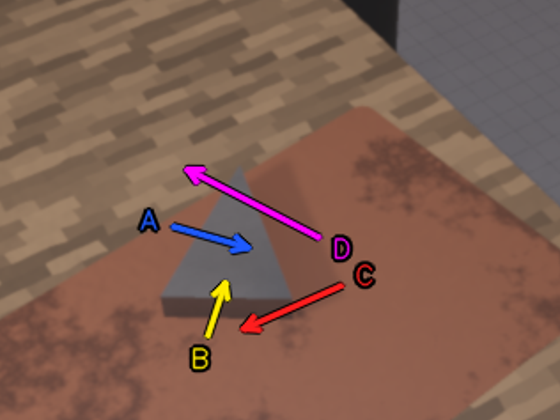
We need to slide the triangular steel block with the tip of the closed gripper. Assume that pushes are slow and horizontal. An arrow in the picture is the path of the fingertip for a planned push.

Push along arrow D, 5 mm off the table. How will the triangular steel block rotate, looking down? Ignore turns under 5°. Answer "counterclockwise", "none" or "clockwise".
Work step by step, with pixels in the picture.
The push goes from (318, 237) to (187, 169).
In the picture, it goes mostly left.
The center of mass is at (232, 261).
The push's line passes above the center of mass.
Pushing left, above the center of mass, turns it counterclockwise.
Answer: counterclockwise
